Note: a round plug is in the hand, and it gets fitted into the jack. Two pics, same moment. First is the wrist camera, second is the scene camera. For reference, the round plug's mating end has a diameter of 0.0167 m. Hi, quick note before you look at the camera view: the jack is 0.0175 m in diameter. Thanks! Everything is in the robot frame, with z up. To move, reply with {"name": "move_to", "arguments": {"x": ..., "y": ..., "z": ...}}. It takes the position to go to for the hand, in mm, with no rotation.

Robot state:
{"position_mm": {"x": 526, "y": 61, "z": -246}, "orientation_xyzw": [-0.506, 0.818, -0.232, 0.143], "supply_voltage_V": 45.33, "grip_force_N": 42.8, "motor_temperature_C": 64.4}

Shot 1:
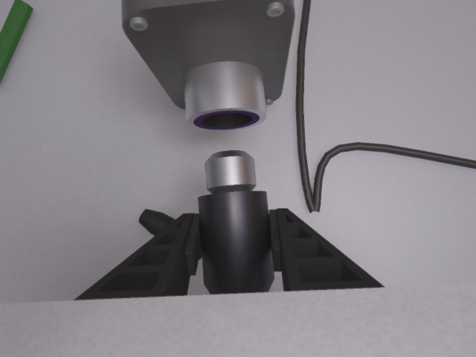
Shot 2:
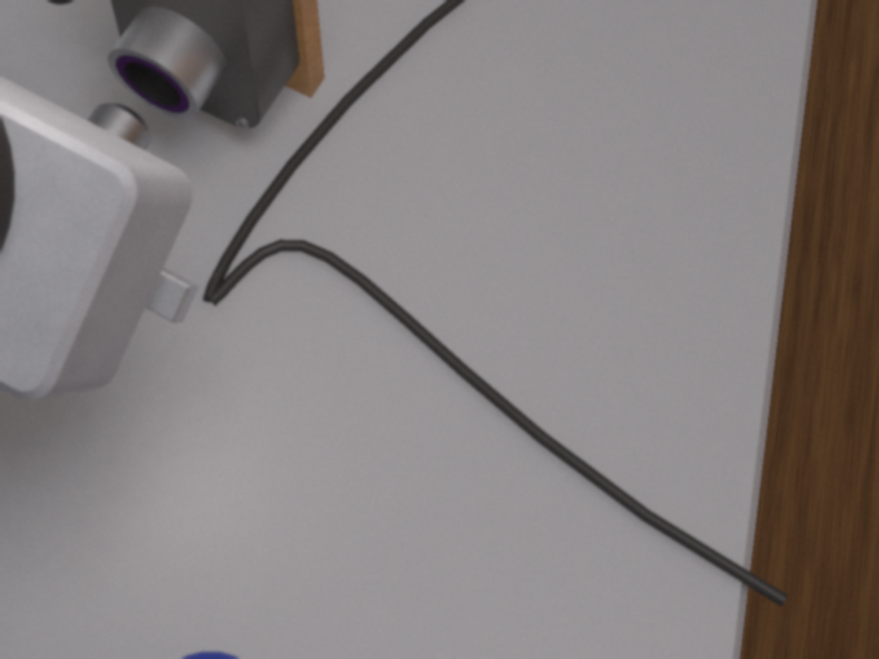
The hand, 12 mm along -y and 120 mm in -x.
{"name": "move_to", "arguments": {"x": 406, "y": 49, "z": -246}}
